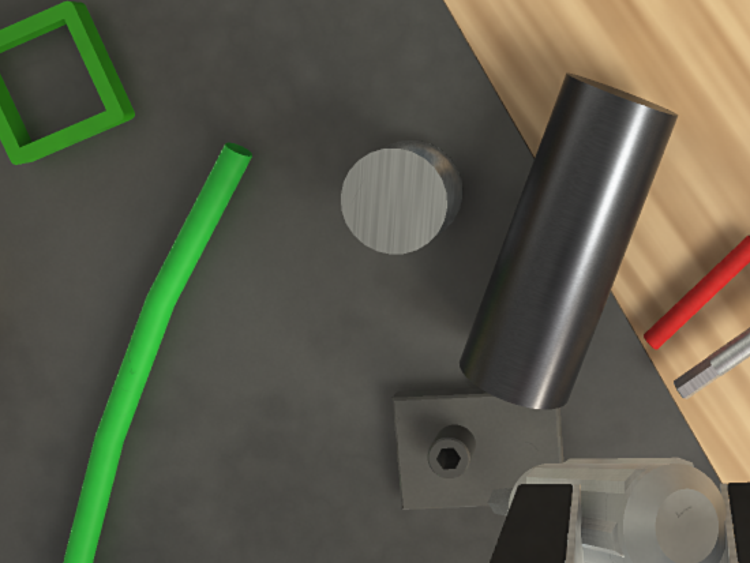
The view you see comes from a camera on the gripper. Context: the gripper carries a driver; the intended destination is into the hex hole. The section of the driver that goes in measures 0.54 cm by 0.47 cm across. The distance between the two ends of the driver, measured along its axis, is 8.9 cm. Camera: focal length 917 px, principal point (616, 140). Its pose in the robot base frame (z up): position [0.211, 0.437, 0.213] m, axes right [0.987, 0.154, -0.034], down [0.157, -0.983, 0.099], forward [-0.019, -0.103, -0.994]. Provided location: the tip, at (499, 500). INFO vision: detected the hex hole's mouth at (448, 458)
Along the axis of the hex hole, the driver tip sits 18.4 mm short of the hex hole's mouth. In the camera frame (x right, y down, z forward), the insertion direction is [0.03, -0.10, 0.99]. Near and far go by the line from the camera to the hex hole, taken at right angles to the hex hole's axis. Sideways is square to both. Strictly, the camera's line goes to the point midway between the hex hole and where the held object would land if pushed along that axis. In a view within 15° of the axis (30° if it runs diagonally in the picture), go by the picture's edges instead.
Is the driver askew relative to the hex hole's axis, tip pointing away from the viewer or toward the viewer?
Away
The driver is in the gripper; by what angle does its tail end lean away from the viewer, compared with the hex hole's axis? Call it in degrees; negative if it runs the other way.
-32
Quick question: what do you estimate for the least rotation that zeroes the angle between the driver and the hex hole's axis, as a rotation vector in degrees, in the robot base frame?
[27, -20, 0]
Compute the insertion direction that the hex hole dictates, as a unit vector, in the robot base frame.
[0.00, 0.00, -1.00]
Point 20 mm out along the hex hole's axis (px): (427, 501)
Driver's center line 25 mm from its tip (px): (535, 505)
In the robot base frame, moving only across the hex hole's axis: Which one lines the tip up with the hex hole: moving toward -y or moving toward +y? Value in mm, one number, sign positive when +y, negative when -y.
-1.9
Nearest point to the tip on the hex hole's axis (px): (429, 497)
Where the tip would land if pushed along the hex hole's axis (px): (512, 461)
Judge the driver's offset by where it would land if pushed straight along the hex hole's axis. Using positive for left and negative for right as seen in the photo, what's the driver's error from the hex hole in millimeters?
-13.8 mm
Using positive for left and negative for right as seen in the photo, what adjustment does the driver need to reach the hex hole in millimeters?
+13.8 mm
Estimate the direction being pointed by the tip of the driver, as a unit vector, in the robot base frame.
[-0.34, -0.45, -0.83]
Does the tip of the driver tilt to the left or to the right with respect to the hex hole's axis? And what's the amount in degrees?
13° left
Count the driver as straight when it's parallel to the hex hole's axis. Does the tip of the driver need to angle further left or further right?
Further right
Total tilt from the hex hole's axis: 34°
